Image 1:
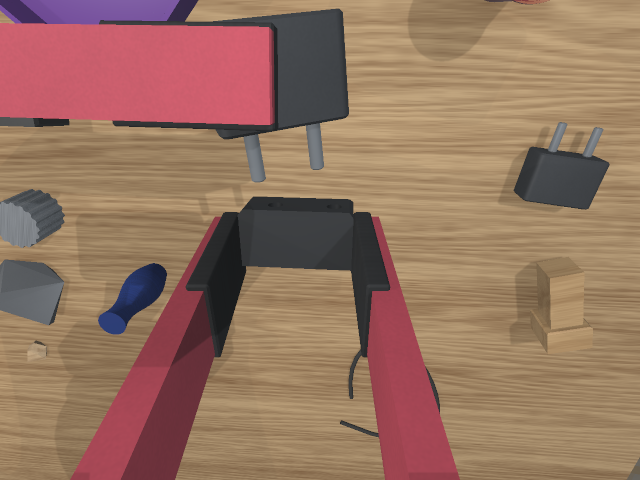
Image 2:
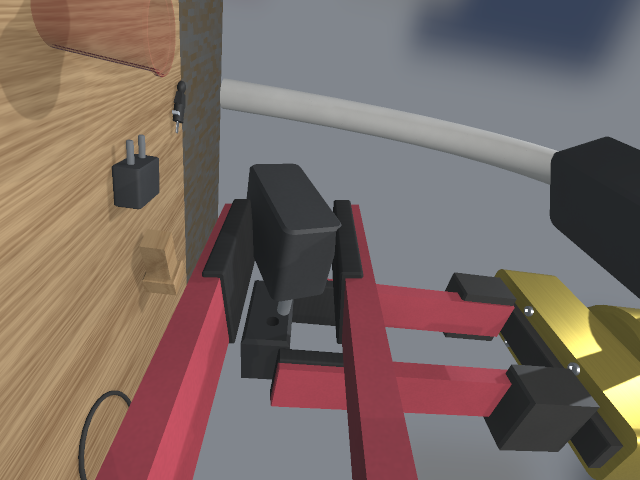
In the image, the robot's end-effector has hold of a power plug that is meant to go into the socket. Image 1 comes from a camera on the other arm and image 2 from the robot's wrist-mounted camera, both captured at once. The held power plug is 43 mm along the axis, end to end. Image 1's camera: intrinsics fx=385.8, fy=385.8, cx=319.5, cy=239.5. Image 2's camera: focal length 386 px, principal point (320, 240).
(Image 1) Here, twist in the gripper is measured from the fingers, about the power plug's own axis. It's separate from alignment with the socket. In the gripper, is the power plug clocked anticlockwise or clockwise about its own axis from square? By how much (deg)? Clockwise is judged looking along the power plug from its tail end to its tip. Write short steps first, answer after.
Across its tip, its midline runs from (252, 182) to (323, 167)
Square in the fingers, that would run from (252, 177) to (325, 171)
So it's rolled about 23° anticlockwise
Final answer: anticlockwise, 23°
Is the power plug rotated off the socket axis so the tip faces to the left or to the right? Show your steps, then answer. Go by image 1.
Tip at (288, 174)
30 mm back along its center line: (273, 70)
If it were straight, that would be at (286, 69)
The difference has a component of 12.3 px to the left
At about 3.61 px/mm, that's 12.3 / 3.61 = 3.4 mm
Its tail end leans asin(3.4 / 30) = 7° that way, so its tip points to the right
Final answer: right
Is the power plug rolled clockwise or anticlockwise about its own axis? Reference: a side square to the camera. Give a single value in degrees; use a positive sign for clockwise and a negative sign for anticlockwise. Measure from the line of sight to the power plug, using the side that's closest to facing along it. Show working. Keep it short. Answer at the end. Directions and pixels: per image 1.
Across its tip, its midline runs from (252, 182) to (323, 167)
Square to the camera, that would run from (251, 179) to (325, 169)
So it's rolled about 13° anticlockwise
Final answer: -13
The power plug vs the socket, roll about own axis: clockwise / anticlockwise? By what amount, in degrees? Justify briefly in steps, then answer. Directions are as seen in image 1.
Across its tip, its midline runs from (252, 182) to (323, 167)
Matched to the socket, that would run from (252, 177) to (325, 171)
So it's rolled about 24° anticlockwise
Final answer: anticlockwise, 24°
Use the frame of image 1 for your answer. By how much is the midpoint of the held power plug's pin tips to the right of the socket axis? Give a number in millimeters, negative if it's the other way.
-4.8
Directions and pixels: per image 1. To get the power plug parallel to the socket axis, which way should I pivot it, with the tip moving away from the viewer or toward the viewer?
toward
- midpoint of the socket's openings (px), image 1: (304, 205)
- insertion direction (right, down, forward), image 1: [-0.01, 0.92, 0.39]
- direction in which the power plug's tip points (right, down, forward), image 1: [0.10, 0.87, 0.48]
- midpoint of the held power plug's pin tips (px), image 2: (274, 292)
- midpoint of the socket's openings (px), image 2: (275, 304)
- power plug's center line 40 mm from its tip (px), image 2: (292, 200)
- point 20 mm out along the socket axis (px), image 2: (276, 262)
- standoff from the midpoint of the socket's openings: 10.1 mm
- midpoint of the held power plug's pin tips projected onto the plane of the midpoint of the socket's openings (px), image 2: (273, 312)
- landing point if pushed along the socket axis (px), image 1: (289, 205)
